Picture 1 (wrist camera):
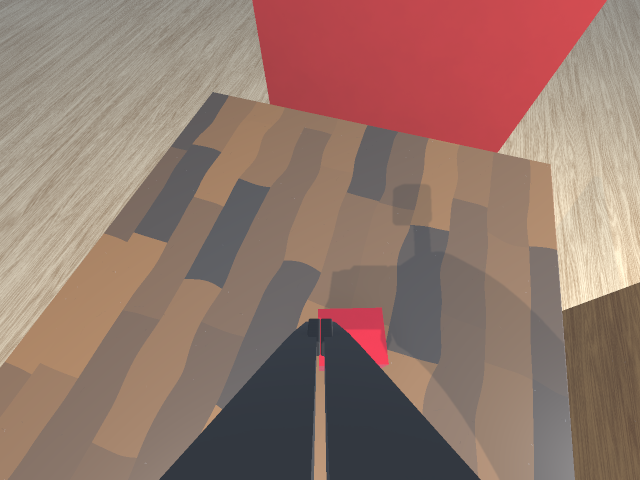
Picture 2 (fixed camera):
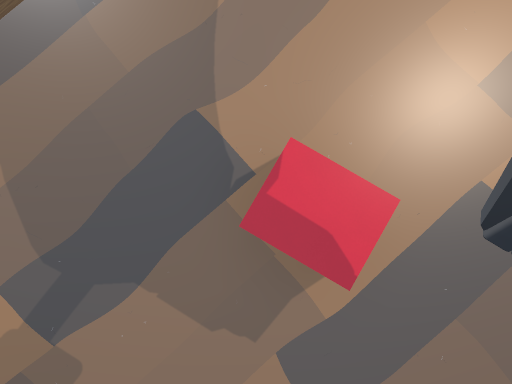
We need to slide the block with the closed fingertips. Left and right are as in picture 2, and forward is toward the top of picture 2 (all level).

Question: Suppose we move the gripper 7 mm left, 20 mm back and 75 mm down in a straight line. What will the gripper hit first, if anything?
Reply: Nothing
